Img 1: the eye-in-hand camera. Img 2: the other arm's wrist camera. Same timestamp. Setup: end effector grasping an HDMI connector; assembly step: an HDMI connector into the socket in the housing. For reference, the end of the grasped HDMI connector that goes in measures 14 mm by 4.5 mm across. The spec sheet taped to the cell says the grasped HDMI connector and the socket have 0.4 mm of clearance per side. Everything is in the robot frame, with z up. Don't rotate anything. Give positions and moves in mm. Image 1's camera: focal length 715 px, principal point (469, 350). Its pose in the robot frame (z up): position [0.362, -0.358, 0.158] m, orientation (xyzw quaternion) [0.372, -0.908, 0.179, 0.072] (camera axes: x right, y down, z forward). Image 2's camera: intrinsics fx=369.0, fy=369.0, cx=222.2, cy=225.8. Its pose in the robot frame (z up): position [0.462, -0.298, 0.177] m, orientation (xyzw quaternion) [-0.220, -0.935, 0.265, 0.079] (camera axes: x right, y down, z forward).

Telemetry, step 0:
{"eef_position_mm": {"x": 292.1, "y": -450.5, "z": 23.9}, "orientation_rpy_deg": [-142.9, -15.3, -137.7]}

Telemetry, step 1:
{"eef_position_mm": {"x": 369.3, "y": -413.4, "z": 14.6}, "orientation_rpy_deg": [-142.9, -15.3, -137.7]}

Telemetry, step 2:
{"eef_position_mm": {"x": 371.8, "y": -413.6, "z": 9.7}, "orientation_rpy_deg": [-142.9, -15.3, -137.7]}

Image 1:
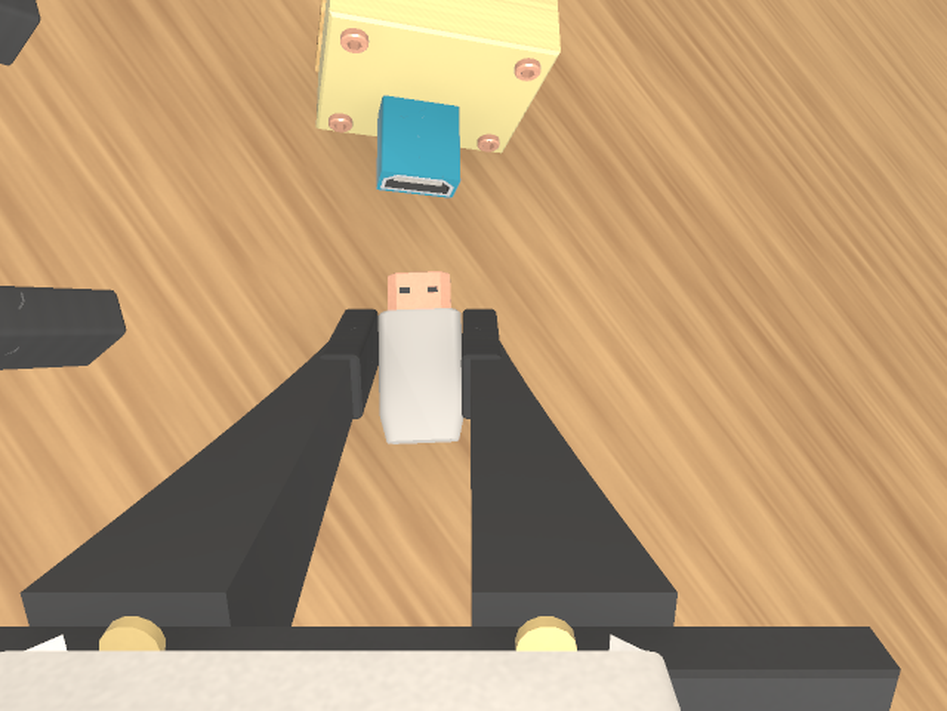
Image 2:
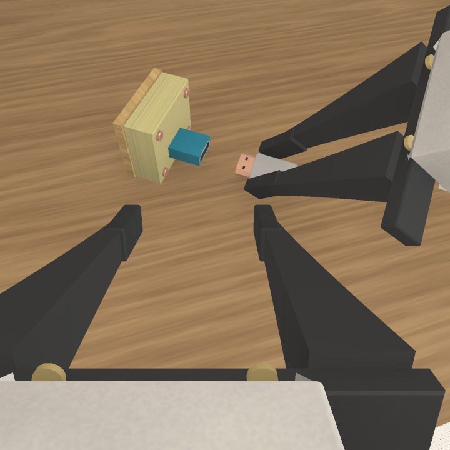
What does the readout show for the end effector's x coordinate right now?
371.8
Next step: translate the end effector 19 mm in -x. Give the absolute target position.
{"x": 352.8, "y": -413.6, "z": 9.7}
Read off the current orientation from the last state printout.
[-142.9, -15.3, -137.7]
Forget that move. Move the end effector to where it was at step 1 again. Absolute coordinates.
{"x": 369.3, "y": -413.4, "z": 14.6}
